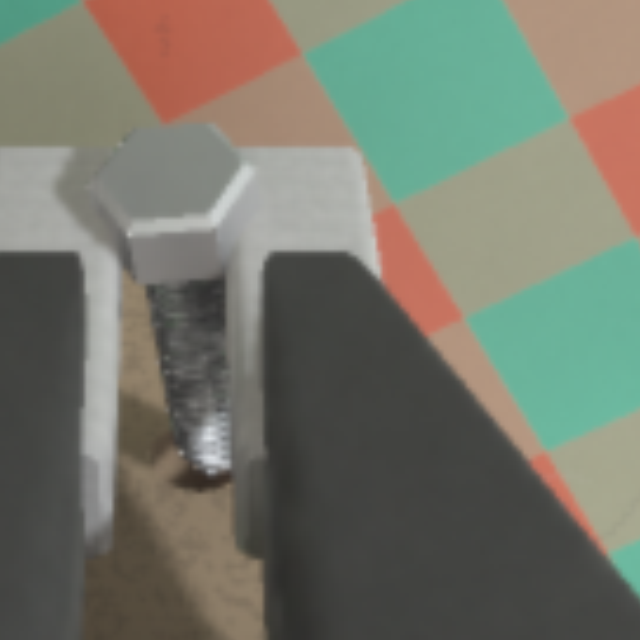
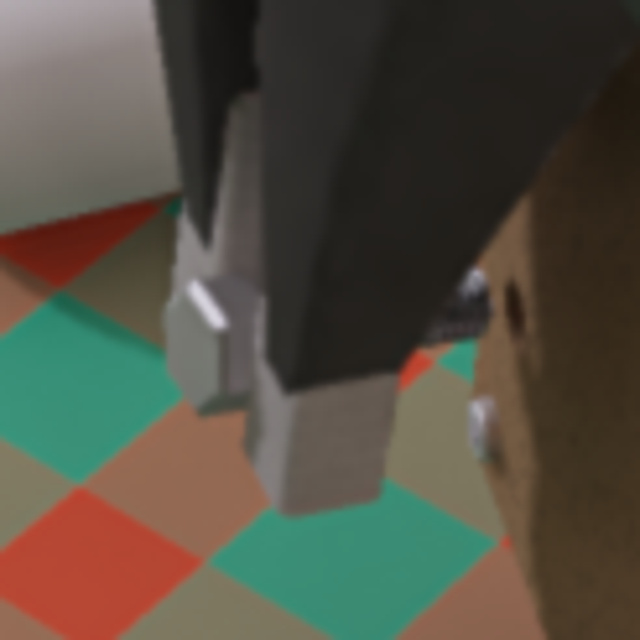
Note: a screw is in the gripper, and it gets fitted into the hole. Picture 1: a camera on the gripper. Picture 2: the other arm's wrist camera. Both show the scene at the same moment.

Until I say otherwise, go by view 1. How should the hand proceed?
Swing the screw's rear end 13 degrees right and 15 degrees away from the camera, pivoting on its tip. Shift the screw 0.10 cm left and 0.10 cm away from the camera. Then guide it straight in.
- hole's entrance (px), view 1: [193, 459]
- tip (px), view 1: [214, 438]
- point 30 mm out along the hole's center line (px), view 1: [272, 15]
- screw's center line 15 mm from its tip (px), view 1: [185, 261]
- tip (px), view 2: [474, 302]
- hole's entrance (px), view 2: [515, 318]
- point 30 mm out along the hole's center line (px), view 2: [77, 383]
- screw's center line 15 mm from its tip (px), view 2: [282, 335]
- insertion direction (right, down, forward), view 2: [0.98, -0.17, 0.13]
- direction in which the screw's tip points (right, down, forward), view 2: [0.86, -0.22, 0.45]
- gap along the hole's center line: 0.27 cm
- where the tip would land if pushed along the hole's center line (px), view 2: [513, 296]
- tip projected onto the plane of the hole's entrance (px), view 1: [207, 474]
